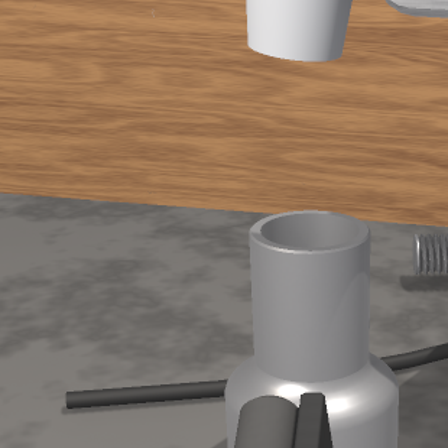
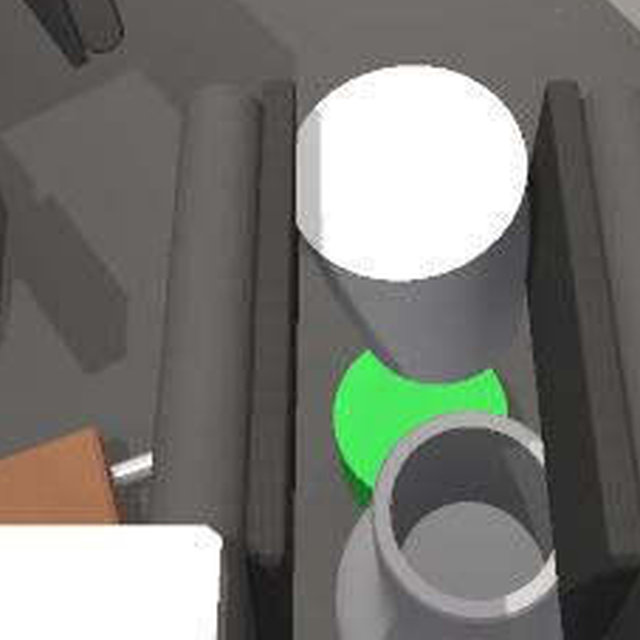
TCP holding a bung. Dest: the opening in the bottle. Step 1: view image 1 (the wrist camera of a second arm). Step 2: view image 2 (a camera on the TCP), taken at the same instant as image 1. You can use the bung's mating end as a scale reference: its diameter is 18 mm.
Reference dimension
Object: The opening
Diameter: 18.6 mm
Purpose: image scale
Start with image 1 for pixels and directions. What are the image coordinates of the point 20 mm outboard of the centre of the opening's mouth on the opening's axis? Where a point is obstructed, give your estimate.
(308, 125)
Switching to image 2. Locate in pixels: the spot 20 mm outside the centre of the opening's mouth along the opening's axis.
(476, 442)
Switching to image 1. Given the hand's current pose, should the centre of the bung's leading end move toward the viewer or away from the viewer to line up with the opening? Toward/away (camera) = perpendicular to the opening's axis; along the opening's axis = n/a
Away
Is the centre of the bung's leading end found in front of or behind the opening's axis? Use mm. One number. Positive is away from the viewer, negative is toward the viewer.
-7.9
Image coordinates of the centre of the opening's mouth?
(310, 229)
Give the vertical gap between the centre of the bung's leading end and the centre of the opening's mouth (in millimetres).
35.1
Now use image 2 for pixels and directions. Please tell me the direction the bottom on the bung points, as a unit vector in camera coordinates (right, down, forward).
[0.17, 0.61, 0.77]
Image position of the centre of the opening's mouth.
(474, 510)
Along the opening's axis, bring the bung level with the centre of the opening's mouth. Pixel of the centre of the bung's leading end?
(440, 442)
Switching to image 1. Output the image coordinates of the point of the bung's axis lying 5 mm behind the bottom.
(297, 19)
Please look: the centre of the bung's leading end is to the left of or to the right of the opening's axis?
Left
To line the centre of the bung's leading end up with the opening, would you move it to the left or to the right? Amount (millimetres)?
2.0 mm right
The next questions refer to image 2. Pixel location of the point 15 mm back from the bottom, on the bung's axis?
(420, 229)
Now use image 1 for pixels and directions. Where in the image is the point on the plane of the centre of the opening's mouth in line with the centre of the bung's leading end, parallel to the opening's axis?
(299, 245)
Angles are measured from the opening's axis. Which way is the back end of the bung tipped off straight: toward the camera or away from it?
The back end is tipped toward the camera.
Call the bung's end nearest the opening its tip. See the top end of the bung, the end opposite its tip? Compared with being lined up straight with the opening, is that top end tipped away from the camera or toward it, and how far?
Toward the camera, 2 degrees.
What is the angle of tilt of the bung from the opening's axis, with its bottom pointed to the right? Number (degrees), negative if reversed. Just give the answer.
-5
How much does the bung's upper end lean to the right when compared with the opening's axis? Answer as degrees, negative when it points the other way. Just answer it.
+5
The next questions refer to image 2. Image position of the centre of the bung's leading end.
(438, 303)
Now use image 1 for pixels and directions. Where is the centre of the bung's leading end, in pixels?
(295, 49)
